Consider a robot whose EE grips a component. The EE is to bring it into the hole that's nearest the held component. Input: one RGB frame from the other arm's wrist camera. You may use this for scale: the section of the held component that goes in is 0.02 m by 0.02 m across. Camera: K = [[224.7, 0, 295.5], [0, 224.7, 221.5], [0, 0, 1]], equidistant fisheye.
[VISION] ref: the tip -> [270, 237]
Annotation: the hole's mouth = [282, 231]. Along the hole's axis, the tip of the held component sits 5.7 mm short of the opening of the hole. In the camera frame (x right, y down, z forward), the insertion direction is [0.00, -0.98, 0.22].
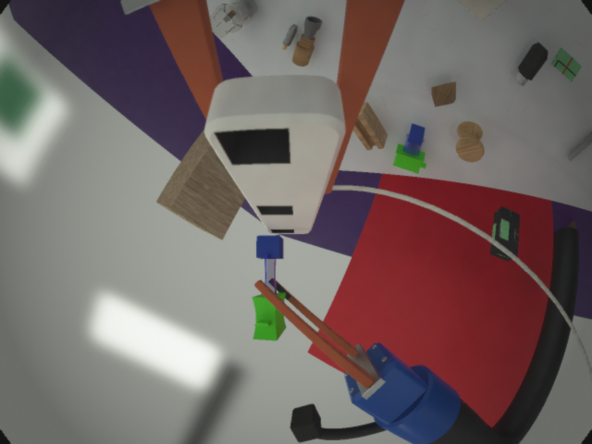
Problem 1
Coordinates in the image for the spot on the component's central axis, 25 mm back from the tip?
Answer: [270, 265]
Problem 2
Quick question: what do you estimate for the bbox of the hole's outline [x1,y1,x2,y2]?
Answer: [270, 229, 294, 233]
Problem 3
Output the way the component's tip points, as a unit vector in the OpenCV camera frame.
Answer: [-0.01, -0.97, 0.23]
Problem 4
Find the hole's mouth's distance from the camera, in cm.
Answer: 20.2 cm
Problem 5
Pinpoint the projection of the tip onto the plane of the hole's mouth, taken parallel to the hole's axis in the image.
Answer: [270, 230]
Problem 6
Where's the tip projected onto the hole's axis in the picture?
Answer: [282, 237]
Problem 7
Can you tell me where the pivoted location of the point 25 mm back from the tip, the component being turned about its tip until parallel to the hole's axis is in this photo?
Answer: [270, 265]
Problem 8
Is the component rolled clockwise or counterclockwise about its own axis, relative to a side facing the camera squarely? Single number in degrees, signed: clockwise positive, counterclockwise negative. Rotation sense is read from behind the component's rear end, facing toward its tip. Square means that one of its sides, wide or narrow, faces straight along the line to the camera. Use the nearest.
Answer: -13
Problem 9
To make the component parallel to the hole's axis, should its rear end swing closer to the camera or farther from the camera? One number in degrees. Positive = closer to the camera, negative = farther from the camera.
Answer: -1
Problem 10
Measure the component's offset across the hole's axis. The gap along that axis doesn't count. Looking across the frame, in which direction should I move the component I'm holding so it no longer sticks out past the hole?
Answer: To the right.
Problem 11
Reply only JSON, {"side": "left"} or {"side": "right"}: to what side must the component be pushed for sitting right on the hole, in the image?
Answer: {"side": "right"}
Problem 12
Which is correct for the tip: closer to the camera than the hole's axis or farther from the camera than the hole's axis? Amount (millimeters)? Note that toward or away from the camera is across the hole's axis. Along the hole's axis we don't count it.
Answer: Hard to tell from this view: probably between 19.0 mm closer and 3.0 mm farther. I'd look again from closer, or from another side.
